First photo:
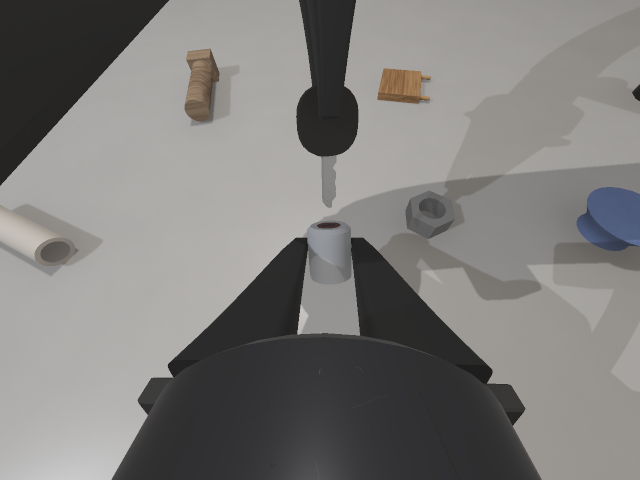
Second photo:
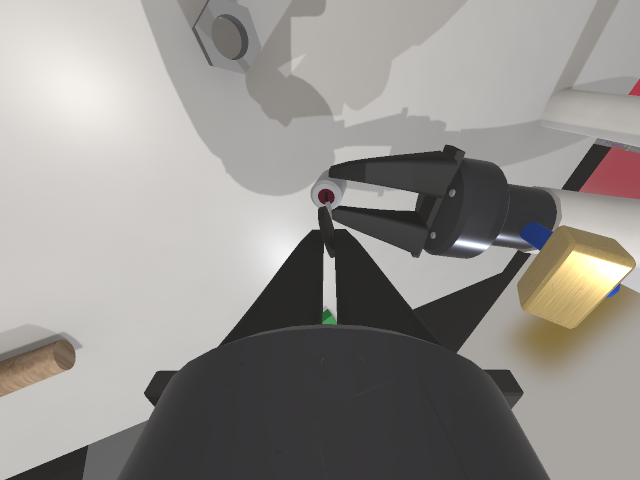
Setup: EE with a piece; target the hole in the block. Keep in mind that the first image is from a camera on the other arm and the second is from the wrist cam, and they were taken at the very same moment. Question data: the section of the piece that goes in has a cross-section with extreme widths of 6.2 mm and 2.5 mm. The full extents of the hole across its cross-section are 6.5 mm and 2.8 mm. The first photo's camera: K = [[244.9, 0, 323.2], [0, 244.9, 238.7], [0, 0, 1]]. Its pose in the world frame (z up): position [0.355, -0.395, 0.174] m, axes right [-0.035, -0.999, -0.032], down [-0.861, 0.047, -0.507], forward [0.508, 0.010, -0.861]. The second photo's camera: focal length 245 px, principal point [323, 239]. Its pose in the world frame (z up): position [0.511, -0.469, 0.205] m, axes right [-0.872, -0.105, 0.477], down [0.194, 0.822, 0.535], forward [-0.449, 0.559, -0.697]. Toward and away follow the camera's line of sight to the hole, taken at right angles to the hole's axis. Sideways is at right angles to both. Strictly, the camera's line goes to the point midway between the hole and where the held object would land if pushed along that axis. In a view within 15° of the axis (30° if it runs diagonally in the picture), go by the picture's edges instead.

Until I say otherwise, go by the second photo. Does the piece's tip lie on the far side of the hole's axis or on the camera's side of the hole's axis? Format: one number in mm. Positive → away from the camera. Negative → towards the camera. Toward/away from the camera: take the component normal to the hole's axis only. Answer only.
-2
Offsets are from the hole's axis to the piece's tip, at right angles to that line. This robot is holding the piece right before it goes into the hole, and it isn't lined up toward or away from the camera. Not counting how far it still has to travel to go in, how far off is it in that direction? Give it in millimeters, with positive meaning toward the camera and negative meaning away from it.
+2 mm
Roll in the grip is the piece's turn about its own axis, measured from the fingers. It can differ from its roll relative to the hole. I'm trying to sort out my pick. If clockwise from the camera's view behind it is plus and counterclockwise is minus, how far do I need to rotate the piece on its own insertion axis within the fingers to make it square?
16°
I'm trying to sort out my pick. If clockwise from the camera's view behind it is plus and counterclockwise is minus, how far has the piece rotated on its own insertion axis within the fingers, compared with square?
-16°
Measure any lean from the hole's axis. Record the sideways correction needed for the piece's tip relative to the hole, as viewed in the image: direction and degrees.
Right, 11°
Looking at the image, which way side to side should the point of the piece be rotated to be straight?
Right
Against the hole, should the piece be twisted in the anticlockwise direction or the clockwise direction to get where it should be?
clockwise
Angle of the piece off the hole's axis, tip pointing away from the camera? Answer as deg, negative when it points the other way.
5
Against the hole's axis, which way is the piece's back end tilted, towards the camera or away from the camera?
Towards
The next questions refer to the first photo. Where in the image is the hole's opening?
[328, 225]
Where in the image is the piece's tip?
[329, 206]
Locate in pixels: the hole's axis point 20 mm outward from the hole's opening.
[327, 185]
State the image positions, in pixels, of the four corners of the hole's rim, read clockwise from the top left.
[322, 225], [334, 224], [335, 225], [322, 226]
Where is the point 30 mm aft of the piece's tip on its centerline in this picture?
[328, 141]
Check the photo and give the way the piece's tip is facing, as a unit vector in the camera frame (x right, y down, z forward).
[0.02, 0.87, 0.50]
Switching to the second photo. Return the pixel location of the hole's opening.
[326, 196]
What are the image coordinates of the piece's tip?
[328, 203]
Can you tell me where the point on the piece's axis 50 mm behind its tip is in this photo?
[328, 244]
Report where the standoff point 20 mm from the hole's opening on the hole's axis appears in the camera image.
[319, 209]
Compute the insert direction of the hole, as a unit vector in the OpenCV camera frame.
[0.22, -0.53, 0.82]
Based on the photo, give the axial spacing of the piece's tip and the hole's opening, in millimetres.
10 mm
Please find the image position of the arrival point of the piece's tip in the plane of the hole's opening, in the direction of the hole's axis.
[331, 197]
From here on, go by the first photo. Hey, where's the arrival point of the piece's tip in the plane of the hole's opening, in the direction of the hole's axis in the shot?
[330, 227]
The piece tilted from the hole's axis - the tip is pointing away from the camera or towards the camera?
Away
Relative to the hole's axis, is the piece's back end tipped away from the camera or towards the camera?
Towards
